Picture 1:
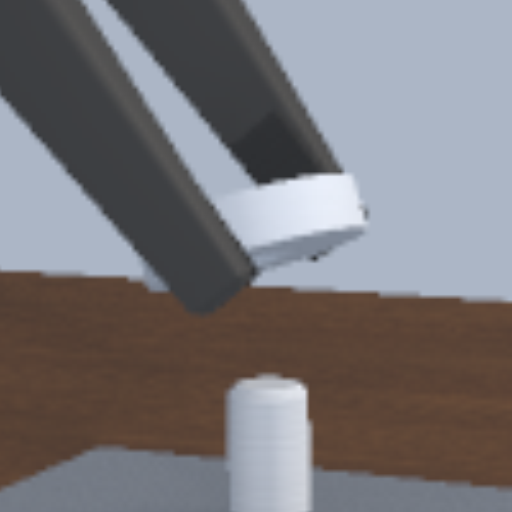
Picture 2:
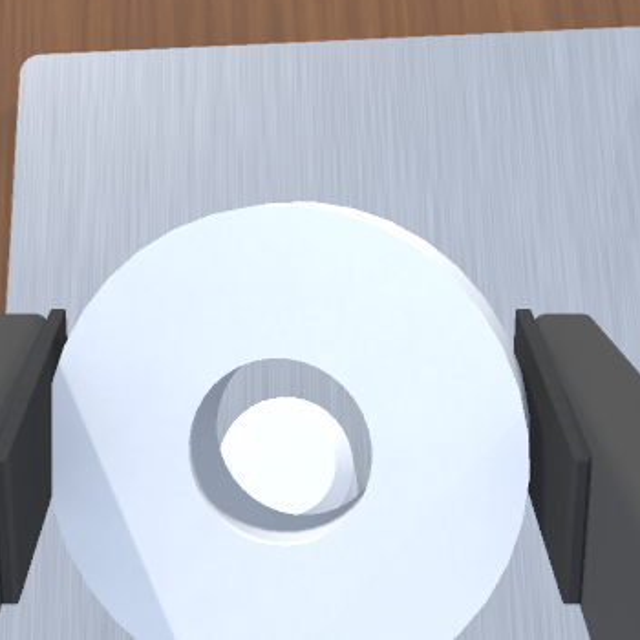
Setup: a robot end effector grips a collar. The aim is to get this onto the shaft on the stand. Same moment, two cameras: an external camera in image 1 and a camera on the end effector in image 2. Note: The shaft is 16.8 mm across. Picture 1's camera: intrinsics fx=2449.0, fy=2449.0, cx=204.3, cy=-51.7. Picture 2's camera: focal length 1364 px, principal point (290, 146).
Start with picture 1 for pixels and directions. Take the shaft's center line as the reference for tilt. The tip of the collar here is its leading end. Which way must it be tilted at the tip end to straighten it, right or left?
left
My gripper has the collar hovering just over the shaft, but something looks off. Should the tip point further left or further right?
Further left.
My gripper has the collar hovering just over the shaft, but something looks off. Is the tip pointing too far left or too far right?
Too far right.
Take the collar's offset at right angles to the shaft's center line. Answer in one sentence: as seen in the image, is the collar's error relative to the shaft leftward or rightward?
Its error is leftward.
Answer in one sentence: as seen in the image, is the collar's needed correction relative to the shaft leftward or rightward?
Its needed correction is rightward.
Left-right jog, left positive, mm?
-1.8 mm
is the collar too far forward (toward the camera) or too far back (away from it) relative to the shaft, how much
too far forward, 3.3 mm
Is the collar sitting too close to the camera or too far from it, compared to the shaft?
Too close
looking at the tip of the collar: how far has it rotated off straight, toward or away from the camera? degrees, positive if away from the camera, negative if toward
-15.2°
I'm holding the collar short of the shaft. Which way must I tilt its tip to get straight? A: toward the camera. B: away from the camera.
B
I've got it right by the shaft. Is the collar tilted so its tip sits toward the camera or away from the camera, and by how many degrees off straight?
Tip toward the camera, 15.2°
